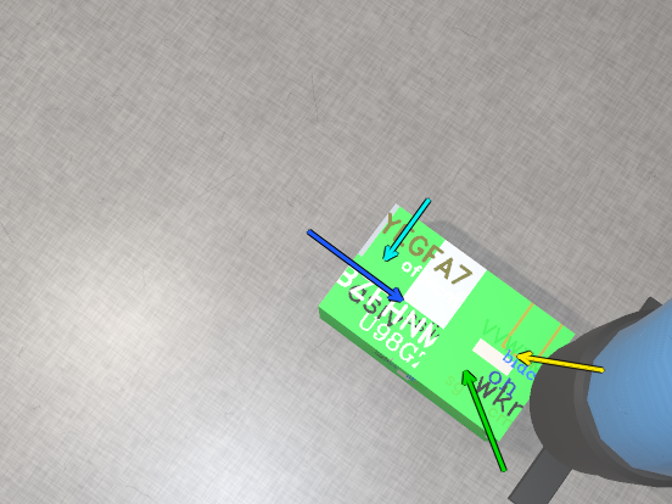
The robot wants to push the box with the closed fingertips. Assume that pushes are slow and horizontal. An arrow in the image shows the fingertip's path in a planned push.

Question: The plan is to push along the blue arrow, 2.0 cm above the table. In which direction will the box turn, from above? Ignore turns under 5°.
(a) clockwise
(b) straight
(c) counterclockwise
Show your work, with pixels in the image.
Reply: The push goes from [309, 232] to [400, 299].
In the image, it goes mostly right.
The center of mass is at [441, 325].
The push's line passes through the center of mass.
Pushing right, through the center of mass, slides it with almost no turn.
Answer: b
